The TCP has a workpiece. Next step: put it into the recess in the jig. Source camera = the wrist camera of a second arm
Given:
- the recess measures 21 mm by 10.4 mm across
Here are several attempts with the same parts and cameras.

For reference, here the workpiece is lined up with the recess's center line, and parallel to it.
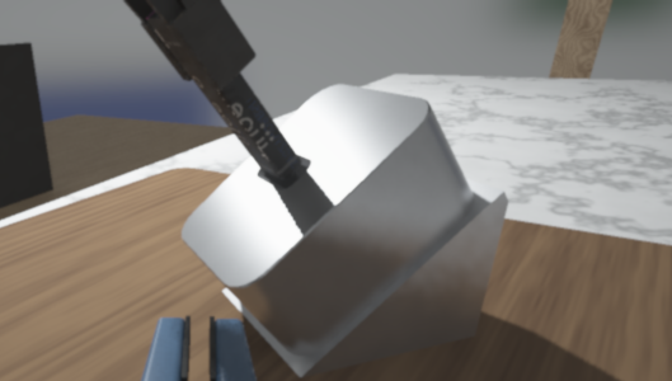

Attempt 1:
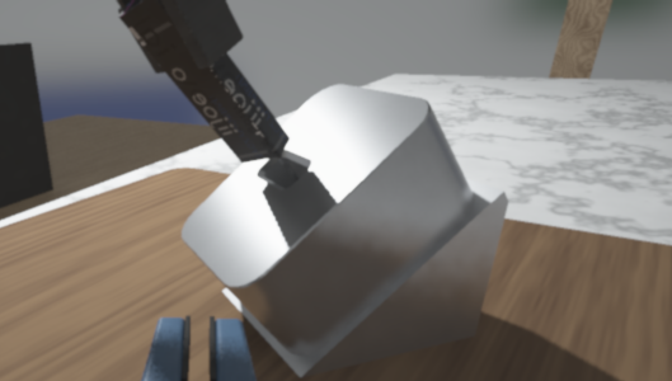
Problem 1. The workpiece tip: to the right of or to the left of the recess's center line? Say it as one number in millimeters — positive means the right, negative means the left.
-1.3
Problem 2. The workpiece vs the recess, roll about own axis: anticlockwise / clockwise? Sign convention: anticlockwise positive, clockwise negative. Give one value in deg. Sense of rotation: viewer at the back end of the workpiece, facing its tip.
26.6
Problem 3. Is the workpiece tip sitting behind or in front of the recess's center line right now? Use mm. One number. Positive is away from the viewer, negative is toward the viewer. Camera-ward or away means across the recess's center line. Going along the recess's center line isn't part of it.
4.1
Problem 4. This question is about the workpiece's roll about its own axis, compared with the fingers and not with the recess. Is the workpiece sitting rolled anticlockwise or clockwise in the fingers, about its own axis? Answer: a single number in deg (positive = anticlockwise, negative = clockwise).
13.9
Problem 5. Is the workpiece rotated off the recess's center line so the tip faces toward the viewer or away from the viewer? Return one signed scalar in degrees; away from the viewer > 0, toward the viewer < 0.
0.7
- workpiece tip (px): [265, 151]
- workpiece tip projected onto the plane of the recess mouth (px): [276, 166]

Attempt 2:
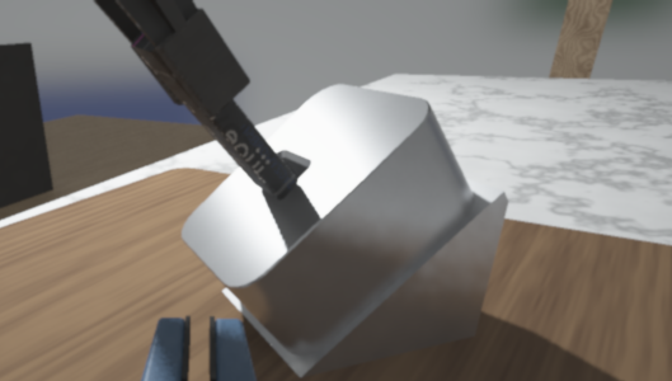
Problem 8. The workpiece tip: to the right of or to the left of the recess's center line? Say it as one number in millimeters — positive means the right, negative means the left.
-4.6
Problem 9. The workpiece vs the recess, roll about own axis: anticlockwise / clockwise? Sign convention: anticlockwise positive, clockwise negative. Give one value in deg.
0.0
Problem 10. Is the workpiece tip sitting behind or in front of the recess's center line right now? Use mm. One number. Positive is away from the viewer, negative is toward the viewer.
-7.3
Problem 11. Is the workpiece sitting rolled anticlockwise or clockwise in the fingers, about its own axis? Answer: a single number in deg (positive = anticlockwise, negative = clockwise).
-0.3
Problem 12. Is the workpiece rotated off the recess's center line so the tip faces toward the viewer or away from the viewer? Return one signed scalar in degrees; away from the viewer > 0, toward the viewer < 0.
4.8
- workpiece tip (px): [275, 182]
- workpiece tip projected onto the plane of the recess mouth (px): [278, 185]

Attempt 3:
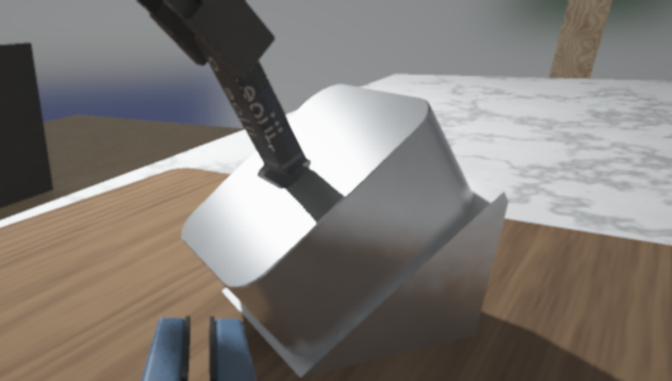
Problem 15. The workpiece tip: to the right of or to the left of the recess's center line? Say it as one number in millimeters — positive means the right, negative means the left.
1.7
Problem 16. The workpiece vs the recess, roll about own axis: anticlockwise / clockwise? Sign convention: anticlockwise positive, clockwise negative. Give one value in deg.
0.0
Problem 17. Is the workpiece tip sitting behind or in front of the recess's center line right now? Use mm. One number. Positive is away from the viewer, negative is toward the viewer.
-2.5
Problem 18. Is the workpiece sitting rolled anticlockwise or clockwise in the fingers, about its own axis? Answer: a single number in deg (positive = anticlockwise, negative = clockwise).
-1.1
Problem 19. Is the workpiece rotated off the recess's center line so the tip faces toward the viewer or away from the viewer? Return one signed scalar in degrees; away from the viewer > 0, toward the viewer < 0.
-5.9
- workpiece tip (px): [285, 162]
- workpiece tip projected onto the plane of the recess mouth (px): [289, 168]

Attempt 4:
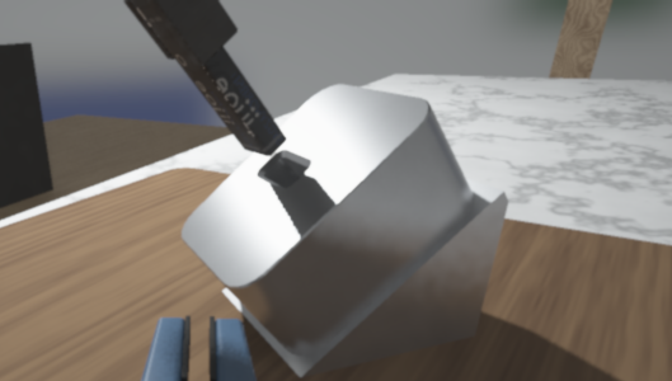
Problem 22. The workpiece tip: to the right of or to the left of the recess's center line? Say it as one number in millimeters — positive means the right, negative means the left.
0.0
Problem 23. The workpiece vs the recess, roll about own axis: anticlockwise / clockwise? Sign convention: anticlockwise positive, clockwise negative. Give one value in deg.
4.4
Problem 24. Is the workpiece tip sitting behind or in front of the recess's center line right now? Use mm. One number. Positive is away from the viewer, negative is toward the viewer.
4.9
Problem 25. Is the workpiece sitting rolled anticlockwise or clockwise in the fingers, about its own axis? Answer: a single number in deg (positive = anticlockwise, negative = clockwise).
4.4
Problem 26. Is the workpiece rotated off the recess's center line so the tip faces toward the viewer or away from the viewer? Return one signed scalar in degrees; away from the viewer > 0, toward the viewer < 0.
0.0
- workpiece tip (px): [265, 144]
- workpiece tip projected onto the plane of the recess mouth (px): [278, 163]

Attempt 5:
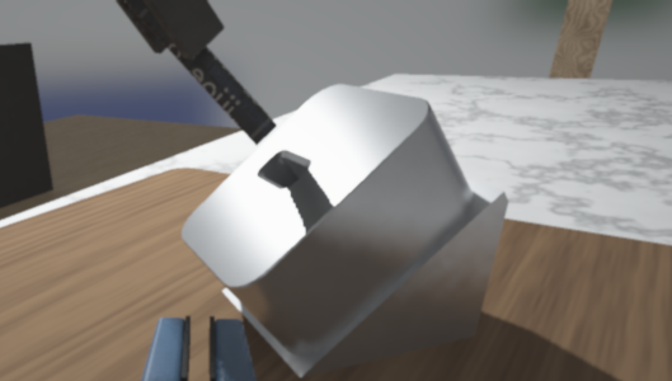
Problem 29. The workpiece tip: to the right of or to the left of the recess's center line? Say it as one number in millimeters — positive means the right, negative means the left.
2.3
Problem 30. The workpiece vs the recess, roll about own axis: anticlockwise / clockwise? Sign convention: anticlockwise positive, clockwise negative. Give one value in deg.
-15.1
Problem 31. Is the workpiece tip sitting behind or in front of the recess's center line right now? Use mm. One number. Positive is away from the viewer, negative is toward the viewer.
4.2
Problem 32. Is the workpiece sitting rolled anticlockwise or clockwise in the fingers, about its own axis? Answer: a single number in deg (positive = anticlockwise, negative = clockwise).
-15.0
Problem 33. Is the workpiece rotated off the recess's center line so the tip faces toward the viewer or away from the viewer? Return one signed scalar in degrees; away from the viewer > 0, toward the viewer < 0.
-23.3
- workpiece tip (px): [267, 134]
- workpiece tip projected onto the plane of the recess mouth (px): [285, 159]

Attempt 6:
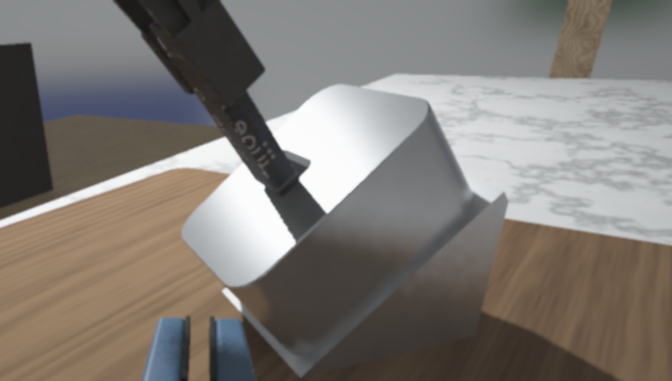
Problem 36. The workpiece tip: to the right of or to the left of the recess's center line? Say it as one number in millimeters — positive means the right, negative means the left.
-3.7
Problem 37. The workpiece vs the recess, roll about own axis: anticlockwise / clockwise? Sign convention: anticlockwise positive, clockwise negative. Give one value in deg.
0.0
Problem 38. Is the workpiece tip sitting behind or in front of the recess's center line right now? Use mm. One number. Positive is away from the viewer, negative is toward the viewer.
-6.2
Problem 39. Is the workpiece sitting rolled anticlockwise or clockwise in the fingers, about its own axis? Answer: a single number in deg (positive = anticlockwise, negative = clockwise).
0.1
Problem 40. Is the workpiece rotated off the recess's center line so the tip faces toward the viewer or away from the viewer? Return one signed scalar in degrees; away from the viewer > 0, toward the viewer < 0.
5.4
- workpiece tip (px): [276, 179]
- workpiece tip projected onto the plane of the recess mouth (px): [279, 182]

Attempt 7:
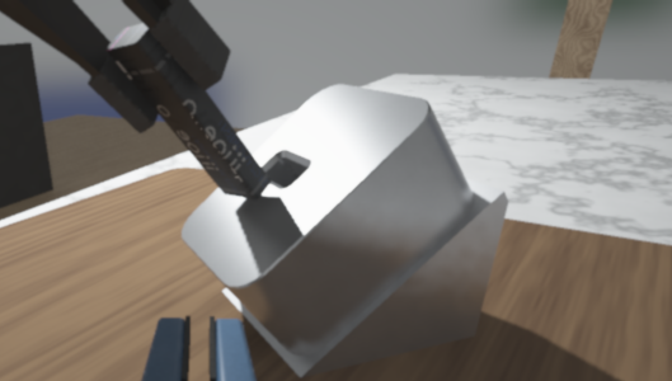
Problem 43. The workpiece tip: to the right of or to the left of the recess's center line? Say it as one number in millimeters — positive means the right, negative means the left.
-13.6
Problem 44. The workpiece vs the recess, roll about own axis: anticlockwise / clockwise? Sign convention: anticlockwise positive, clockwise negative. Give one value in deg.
15.8
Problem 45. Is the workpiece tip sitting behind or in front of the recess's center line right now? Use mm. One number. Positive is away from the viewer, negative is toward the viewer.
-1.7
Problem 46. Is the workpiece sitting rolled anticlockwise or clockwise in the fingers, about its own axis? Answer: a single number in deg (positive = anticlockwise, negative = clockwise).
-29.9
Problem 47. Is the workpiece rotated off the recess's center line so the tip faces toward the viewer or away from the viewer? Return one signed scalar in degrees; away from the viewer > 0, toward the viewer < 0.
3.7
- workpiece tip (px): [246, 187]
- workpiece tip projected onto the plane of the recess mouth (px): [253, 195]
